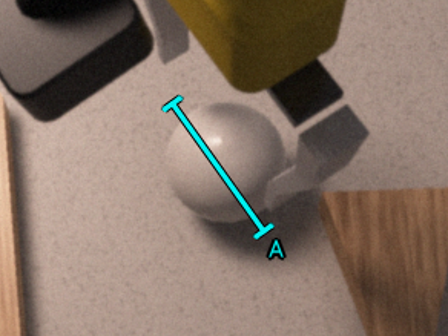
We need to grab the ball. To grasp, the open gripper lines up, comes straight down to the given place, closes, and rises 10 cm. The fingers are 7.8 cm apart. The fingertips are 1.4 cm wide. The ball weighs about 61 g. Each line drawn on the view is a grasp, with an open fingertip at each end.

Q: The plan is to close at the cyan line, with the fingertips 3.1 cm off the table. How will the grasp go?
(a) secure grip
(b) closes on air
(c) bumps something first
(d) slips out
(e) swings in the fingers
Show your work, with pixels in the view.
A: Open fingertips: (172, 103) and (263, 231)
Way in: clear.
The fingers overlap it by 2.7 cm from their tips.
Width at the pads: 5.7 cm
Once gripped, the pads press on it about 10° from head-on.
Weight: about 61 g
Center of mass: (226, 161), 0.5 cm horizontally from the middle of where it's gripped
The pads can hold that.
Answer: a
